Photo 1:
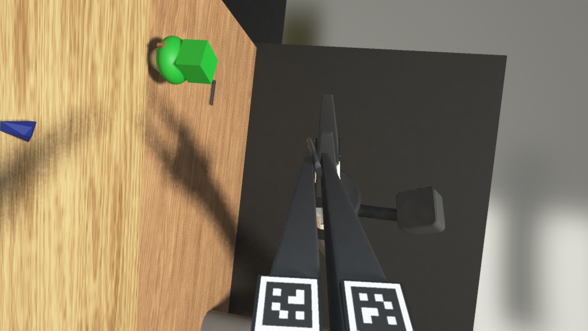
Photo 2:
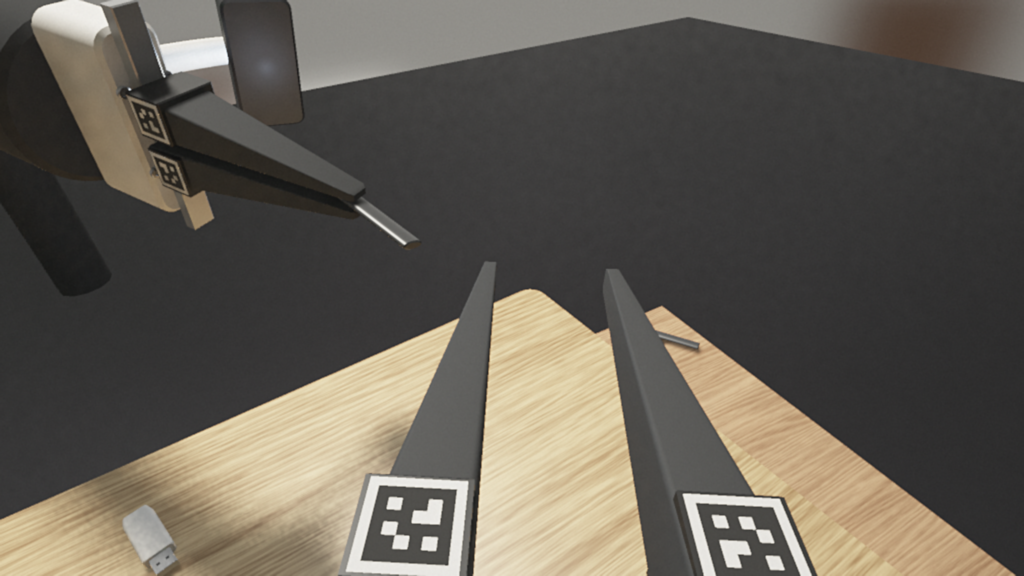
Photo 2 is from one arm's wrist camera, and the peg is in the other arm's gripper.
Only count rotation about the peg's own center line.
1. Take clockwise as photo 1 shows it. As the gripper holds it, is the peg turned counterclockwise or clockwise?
Counterclockwise

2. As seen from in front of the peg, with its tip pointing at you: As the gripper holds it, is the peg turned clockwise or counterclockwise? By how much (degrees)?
Clockwise, 20.0°

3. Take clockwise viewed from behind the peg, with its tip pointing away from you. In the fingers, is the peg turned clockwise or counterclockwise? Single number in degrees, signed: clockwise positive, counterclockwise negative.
-20.0

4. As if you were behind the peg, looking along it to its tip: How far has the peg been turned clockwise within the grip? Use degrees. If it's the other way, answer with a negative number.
-20.0
